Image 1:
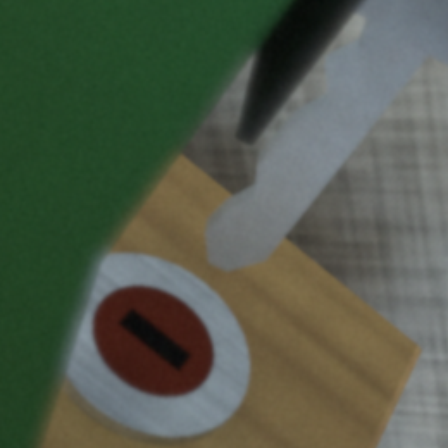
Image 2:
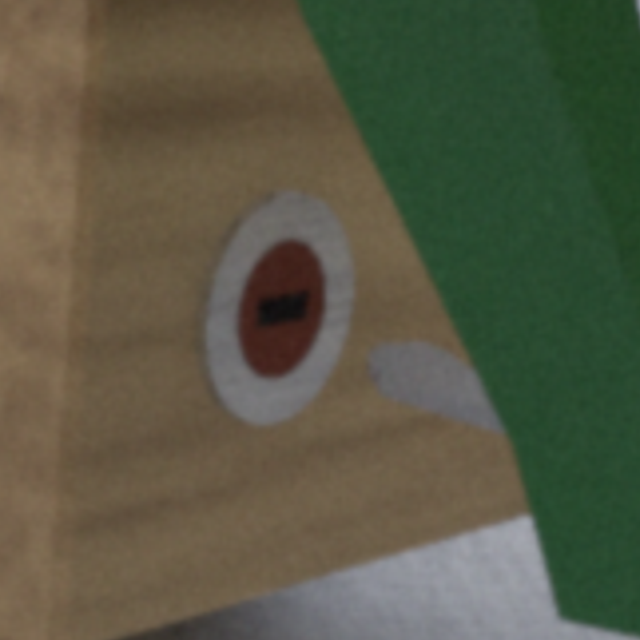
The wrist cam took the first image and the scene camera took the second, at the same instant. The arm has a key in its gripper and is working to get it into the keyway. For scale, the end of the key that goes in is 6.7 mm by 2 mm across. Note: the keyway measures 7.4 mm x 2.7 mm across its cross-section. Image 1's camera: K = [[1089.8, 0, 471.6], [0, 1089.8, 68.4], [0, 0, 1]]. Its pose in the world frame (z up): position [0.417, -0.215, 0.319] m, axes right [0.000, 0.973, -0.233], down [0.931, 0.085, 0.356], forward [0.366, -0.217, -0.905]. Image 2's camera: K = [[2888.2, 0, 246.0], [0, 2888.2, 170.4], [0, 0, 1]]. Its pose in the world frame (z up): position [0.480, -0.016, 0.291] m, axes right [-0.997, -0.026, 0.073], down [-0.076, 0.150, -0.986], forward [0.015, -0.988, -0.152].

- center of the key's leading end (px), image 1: [219, 260]
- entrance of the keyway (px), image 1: [154, 339]
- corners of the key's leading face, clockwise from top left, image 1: [210, 249], [229, 257], [227, 271], [208, 262]
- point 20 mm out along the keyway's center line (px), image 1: [261, 208]
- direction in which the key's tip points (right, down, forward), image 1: [-0.59, 0.72, 0.37]
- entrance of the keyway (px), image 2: [282, 309]
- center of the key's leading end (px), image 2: [374, 359]
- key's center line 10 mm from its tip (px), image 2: [470, 388]
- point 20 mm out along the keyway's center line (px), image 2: [468, 352]
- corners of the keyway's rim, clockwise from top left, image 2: [257, 298], [309, 289], [307, 319], [254, 329]
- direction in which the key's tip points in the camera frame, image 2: [-0.78, -0.21, 0.59]
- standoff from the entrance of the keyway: 10.3 mm
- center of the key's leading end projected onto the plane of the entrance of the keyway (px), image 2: [280, 336]
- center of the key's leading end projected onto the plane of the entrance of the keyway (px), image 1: [166, 324]

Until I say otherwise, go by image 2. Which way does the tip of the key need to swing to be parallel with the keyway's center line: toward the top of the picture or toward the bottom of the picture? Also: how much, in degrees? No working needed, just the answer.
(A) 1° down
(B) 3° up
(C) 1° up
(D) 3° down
D

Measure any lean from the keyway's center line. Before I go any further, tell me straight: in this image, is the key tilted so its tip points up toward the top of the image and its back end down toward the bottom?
Yes

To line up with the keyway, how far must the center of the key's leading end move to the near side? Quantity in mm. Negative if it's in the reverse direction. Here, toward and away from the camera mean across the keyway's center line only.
0.7

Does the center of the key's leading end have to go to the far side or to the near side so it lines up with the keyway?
near side

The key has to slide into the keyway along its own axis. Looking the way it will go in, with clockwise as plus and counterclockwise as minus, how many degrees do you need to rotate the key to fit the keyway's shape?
+21°

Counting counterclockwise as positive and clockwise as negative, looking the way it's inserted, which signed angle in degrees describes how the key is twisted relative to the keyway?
21°

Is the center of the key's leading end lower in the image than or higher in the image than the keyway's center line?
lower

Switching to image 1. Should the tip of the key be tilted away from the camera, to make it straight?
Yes
